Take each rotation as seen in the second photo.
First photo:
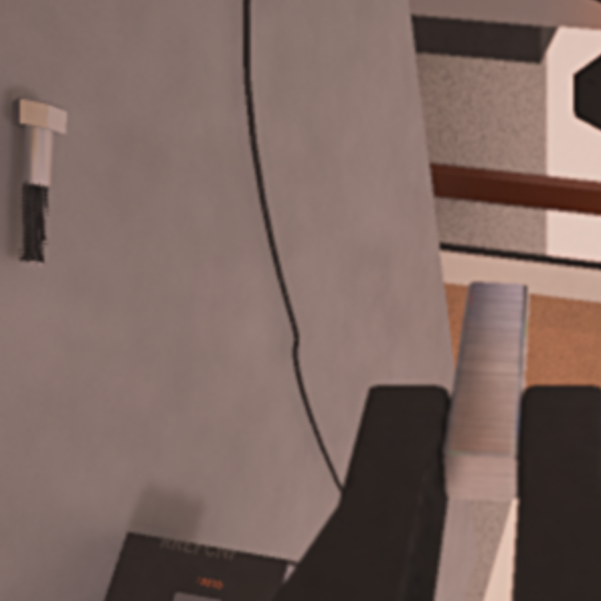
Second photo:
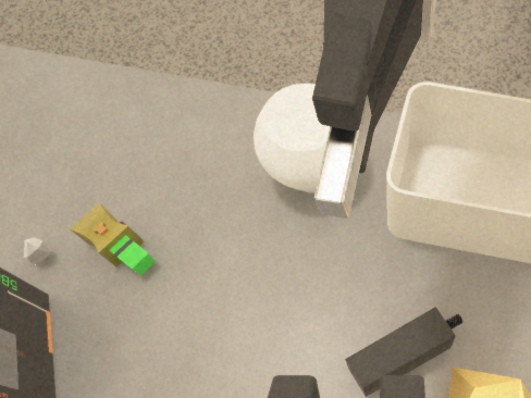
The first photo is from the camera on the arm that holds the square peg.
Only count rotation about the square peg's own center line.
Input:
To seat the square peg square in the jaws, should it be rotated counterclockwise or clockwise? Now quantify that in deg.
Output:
clockwise, 4°
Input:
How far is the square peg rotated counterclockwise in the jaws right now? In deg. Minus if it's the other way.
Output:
4
